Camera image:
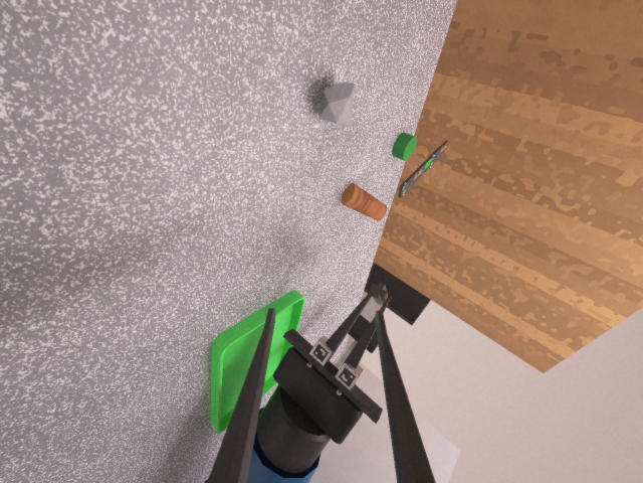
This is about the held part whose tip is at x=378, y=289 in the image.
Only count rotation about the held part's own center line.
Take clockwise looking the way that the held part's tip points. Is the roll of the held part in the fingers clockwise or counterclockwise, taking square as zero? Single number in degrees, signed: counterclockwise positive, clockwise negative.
-4
